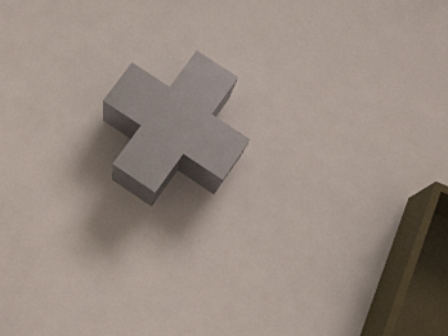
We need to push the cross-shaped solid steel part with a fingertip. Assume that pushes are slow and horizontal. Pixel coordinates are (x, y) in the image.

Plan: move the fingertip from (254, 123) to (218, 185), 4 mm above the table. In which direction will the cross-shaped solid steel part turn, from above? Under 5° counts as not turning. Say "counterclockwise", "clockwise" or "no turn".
clockwise
